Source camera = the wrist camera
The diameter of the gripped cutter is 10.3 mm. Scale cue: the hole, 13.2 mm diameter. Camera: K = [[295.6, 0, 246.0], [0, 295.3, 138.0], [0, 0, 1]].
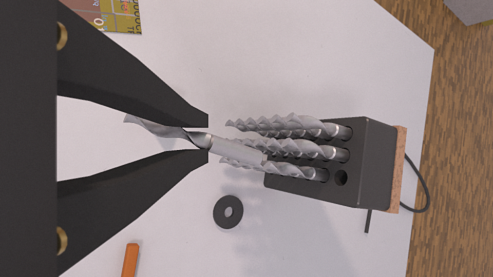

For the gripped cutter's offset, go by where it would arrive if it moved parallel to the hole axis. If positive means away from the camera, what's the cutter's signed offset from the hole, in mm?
-6.9 mm
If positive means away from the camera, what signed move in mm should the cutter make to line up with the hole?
+6.9 mm
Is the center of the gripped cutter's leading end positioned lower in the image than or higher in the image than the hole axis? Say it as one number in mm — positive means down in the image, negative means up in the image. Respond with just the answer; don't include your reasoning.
-3.1
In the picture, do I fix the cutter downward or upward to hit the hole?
Fix it downward in the picture.
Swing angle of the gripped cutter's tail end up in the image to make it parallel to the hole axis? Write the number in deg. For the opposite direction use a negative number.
-6.5
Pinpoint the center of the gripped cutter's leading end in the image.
(258, 159)
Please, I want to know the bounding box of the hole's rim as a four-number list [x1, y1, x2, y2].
[334, 169, 347, 186]
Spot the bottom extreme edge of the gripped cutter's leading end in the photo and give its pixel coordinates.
(257, 165)
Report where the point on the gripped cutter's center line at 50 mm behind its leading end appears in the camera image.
(186, 135)
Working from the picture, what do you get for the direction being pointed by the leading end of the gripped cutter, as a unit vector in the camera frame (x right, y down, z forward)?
[0.81, 0.29, 0.51]
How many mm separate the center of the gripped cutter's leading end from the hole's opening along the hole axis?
86.6 mm
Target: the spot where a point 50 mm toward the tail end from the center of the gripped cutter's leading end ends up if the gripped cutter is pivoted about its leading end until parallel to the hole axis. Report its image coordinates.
(183, 145)
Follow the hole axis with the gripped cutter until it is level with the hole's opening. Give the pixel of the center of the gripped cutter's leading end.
(348, 175)
